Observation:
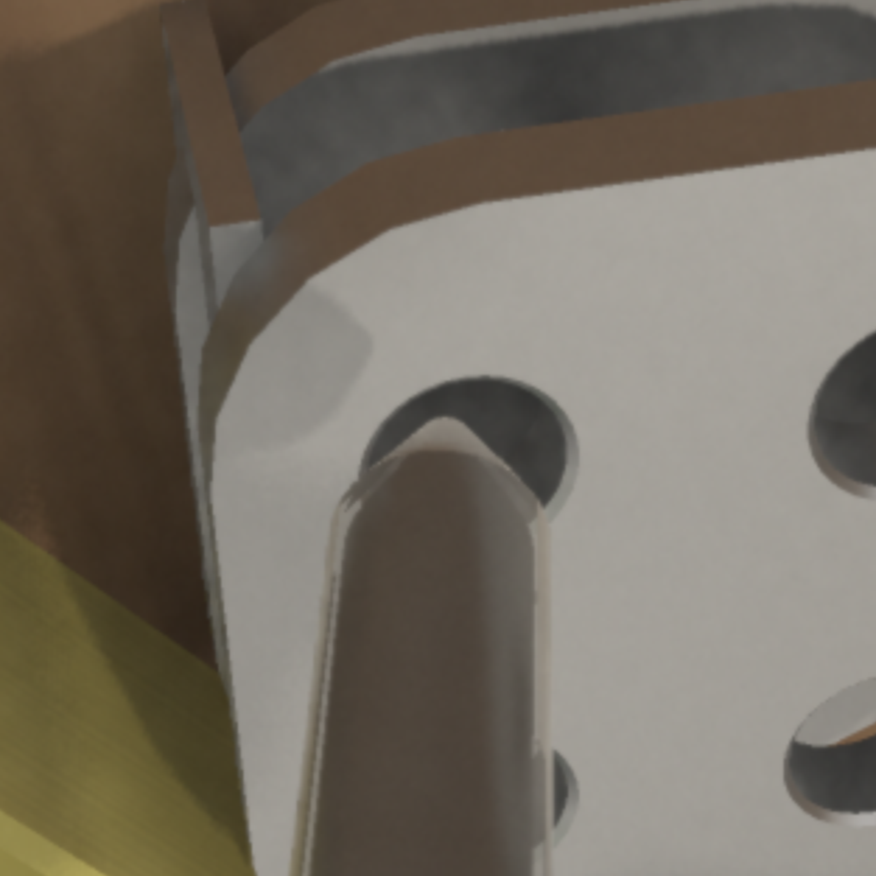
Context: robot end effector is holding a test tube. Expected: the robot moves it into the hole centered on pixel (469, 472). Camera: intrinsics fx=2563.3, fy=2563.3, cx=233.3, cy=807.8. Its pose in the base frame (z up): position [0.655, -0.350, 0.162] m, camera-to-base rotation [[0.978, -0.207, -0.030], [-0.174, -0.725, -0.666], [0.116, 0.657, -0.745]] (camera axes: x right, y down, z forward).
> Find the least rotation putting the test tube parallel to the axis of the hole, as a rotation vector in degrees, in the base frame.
[4, 11, 0]
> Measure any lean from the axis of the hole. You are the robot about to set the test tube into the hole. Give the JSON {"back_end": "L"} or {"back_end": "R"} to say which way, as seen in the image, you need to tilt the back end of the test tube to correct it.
{"back_end": "R"}
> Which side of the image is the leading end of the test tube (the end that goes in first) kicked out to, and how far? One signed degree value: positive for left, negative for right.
-11°
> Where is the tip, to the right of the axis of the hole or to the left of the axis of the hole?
left
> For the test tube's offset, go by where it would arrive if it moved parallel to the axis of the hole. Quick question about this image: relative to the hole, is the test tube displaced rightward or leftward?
It's displaced leftward.
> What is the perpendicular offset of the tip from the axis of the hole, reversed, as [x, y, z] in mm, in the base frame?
[2.2, -10.6, 0.0]
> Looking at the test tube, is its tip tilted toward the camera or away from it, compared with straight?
away
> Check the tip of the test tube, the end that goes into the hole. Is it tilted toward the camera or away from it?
Away from it
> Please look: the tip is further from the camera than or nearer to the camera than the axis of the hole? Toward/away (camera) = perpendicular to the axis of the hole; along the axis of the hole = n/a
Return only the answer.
nearer
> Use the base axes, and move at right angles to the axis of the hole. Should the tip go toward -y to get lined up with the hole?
yes
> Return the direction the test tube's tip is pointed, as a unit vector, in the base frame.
[0.20, -0.07, -0.98]
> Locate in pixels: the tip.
(445, 440)
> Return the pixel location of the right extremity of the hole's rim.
(566, 439)
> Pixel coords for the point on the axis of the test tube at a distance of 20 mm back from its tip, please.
(432, 665)
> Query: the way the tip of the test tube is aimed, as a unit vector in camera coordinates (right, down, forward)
[0.09, -0.64, 0.77]
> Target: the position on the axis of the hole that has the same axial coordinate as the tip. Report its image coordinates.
(507, 589)
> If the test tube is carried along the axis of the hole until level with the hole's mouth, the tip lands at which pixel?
(408, 326)
